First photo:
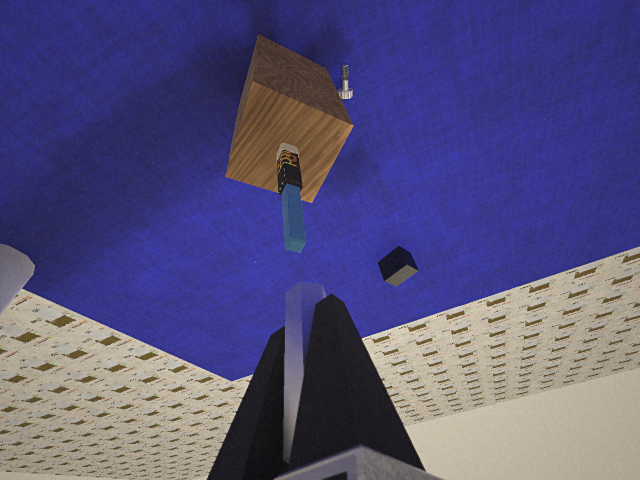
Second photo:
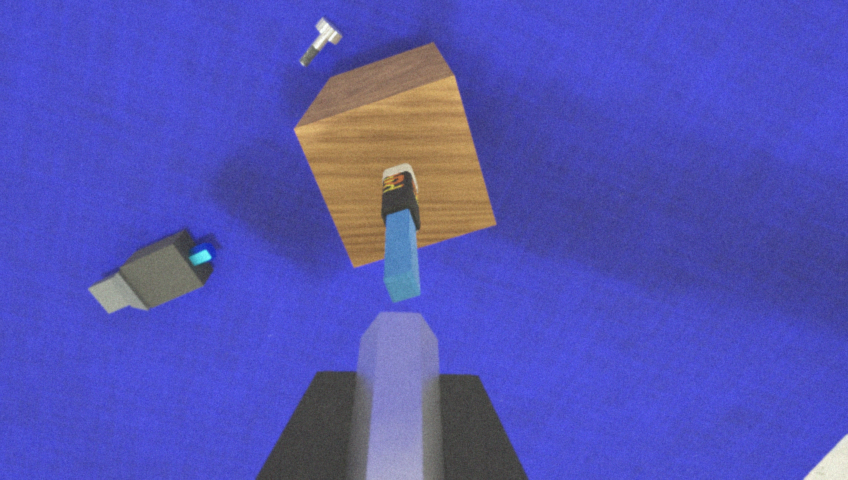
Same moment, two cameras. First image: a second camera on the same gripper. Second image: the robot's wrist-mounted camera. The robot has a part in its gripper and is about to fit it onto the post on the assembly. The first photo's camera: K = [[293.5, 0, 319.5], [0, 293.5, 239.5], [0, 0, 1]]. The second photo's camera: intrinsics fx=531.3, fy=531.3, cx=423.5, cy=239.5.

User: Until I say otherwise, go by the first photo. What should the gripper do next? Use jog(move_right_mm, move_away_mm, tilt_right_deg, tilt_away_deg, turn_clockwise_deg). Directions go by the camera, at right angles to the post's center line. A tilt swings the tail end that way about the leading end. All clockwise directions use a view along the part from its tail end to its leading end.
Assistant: jog(-2.1, -1.1, 3, 5, -20)
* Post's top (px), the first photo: [295, 246]
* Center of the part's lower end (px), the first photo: [306, 294]
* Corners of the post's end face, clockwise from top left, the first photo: [291, 240], [305, 243], [299, 253], [286, 250]
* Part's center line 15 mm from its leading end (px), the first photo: [308, 336]
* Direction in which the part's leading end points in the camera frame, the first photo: [-0.08, -0.64, 0.76]
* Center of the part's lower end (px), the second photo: [399, 337]
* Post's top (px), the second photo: [402, 288]
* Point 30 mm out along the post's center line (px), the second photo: [404, 386]
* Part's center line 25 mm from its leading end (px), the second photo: [395, 462]
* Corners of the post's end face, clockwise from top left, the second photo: [386, 282], [410, 275], [418, 295], [394, 302]
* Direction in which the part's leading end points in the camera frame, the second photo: [-0.02, -0.51, 0.86]
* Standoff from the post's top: 20 mm
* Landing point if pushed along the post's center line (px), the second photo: [398, 279]
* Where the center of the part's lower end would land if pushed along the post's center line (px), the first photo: [301, 248]
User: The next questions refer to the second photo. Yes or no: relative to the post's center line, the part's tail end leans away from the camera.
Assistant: Yes
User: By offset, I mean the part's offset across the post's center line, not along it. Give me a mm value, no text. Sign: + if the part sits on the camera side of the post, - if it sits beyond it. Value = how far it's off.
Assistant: 2
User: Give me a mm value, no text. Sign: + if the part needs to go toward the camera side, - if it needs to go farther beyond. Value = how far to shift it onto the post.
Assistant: -2
